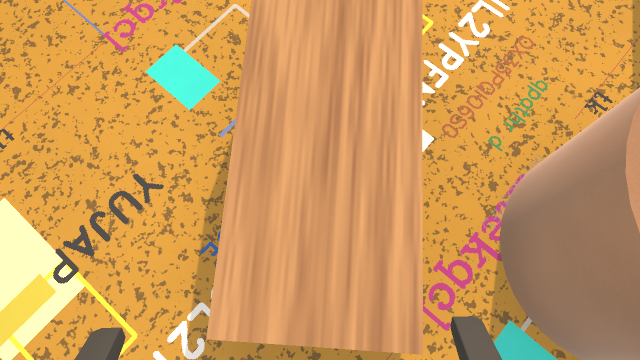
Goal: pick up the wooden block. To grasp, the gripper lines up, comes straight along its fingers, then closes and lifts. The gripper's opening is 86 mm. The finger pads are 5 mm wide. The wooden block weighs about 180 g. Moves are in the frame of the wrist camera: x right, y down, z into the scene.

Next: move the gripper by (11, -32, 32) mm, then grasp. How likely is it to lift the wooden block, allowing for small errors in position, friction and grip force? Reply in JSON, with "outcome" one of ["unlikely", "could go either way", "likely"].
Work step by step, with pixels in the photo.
Open fingertips: (197, 203) and (455, 195)
Their height above the table: 35 mm
Way in: clear.
The fingers overlap it by 8 mm from their tips.
Width at the pads: 64 mm
Once gripped, the pads press on it about 5° from head-on.
Weight: about 180 g
Center of mass: (326, 166)
The pads can hold that.
Answer: {"outcome": "likely"}
